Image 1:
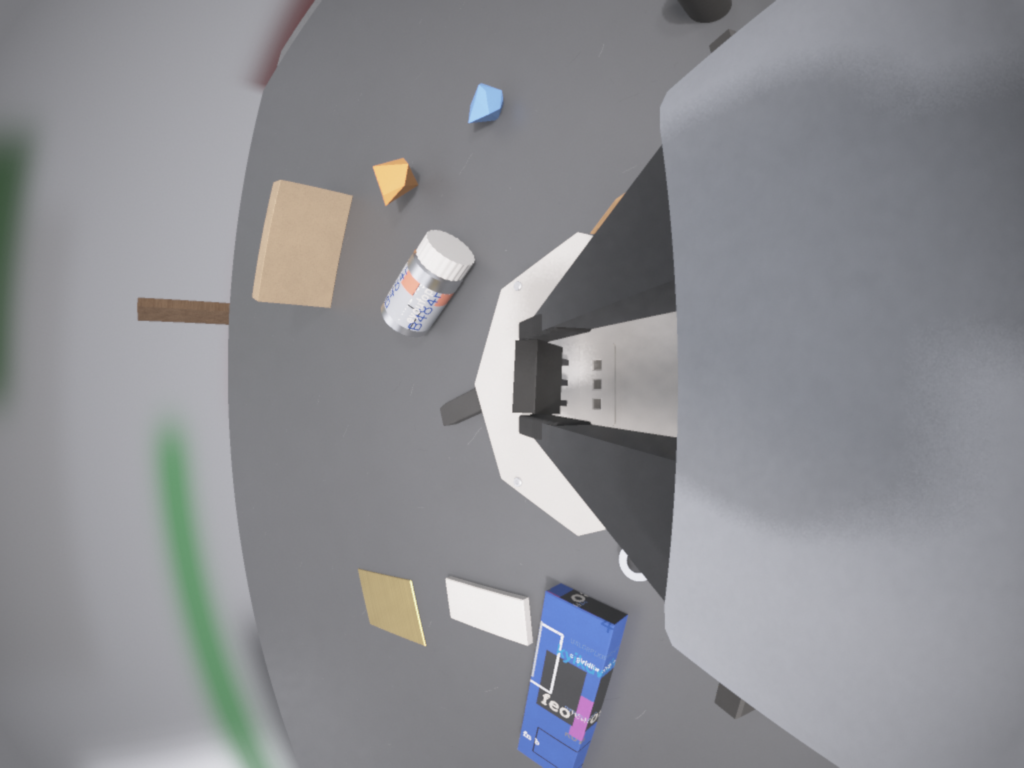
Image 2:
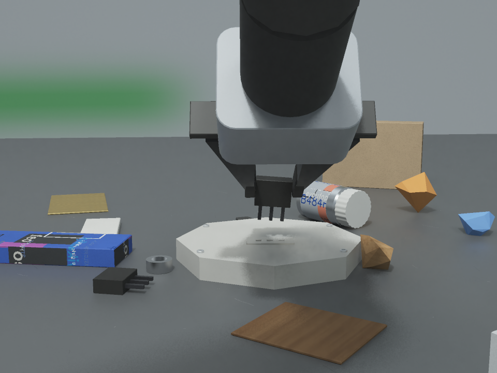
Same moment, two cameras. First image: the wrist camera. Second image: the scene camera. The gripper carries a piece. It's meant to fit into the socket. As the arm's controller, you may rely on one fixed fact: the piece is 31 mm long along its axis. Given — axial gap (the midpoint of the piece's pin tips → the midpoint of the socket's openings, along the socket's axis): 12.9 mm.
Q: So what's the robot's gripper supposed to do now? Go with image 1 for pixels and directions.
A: Swing the piece's tail end 4° down in the image and 10° away from the camera, pivoting on its tip. Shift the piece 6.5 mm towards the camera. Then guide it straight in.
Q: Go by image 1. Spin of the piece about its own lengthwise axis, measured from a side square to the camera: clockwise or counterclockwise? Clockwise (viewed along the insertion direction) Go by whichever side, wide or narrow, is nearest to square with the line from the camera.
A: counterclockwise
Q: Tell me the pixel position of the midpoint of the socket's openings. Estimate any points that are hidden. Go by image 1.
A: (596, 384)
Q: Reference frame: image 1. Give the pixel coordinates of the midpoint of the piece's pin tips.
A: (565, 383)
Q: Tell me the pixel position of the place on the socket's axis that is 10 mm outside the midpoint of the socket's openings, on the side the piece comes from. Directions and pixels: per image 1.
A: (583, 384)
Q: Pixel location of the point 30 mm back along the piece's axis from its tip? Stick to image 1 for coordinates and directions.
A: (525, 376)
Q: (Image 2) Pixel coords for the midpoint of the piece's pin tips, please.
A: (270, 219)
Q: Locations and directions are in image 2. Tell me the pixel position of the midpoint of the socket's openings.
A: (270, 240)
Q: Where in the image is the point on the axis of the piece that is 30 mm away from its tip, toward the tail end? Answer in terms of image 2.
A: (274, 179)
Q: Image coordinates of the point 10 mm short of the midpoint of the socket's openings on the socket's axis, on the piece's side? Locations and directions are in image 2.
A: (270, 226)
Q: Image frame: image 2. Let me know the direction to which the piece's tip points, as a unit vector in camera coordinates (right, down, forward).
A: [-0.07, 0.93, 0.35]
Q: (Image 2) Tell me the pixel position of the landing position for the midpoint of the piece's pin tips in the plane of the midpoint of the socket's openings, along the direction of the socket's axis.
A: (270, 237)
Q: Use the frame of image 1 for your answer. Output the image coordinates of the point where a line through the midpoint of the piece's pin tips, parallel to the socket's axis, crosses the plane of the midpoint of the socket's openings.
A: (583, 383)
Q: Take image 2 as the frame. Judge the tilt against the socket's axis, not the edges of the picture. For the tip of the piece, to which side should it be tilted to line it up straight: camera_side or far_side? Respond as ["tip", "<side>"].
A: ["tip", "camera_side"]
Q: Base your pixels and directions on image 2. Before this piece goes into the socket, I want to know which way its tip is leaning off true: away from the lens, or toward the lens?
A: Away from the lens
